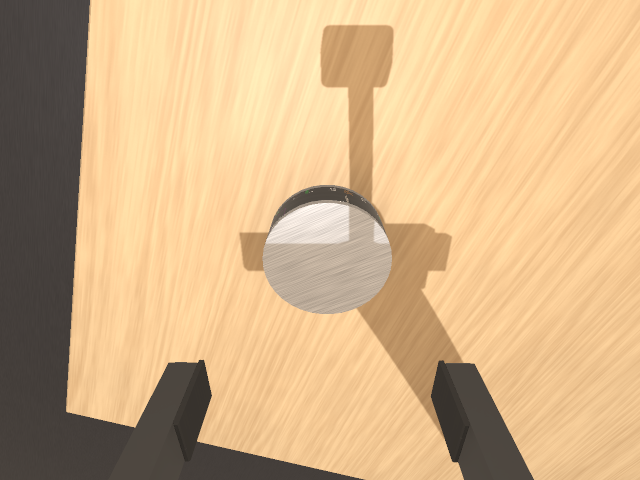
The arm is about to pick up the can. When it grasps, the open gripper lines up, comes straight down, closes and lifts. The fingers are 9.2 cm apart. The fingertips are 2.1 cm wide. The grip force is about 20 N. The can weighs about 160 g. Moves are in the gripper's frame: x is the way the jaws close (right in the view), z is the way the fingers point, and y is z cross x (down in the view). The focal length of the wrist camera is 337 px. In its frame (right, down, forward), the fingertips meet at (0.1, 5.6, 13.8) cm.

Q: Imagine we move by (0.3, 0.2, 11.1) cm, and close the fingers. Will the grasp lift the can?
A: Yes
